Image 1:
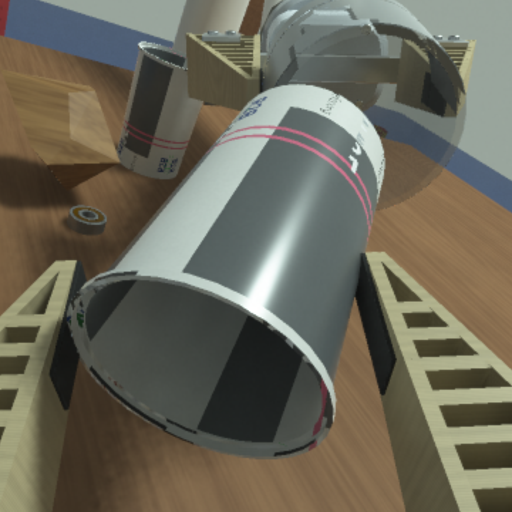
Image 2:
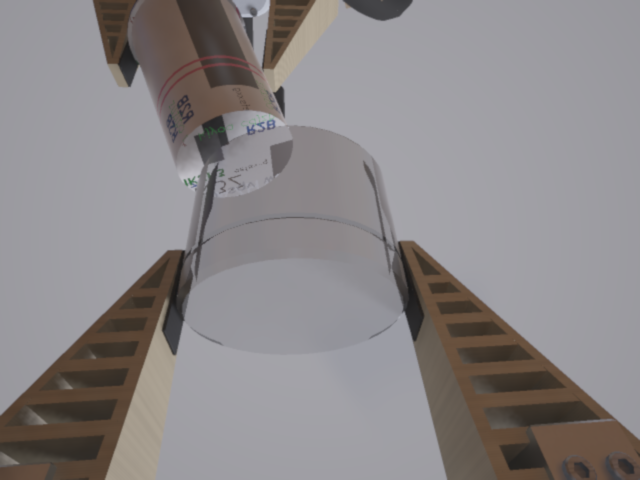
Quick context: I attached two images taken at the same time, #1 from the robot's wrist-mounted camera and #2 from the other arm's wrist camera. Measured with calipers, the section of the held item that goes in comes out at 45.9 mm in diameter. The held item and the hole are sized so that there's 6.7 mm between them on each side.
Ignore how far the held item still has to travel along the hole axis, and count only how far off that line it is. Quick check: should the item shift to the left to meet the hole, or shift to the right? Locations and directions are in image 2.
It should shift to the right.
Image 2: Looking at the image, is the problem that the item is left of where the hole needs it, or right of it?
It's left of it.
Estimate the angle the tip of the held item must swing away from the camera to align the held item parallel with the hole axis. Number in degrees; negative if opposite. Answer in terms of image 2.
-4
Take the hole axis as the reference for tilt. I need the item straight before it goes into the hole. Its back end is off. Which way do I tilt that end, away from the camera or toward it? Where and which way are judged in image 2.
Away from the camera.
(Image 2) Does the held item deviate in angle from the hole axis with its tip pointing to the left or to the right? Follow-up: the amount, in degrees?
Right, 20°
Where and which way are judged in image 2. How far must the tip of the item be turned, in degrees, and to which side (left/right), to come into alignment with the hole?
20 degrees, left
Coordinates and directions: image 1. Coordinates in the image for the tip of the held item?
(305, 159)
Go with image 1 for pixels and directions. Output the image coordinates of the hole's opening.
(364, 129)
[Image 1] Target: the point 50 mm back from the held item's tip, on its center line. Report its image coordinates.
(246, 275)
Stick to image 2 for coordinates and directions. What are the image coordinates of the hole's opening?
(293, 200)
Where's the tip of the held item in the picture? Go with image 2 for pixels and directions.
(237, 158)
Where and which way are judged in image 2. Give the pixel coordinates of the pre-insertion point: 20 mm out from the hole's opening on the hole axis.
(292, 161)
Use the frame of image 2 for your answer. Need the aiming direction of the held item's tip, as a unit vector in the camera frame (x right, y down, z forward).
[0.38, 0.81, -0.44]
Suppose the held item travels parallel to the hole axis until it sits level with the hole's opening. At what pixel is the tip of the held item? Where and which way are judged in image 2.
(233, 203)
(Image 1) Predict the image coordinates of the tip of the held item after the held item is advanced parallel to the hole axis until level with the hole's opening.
(299, 126)
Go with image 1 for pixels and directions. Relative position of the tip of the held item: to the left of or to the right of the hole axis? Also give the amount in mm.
Left, 19.7 mm
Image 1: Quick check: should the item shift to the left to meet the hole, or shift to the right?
It should shift to the right.
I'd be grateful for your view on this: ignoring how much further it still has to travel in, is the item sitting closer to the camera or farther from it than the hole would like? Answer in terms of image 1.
closer
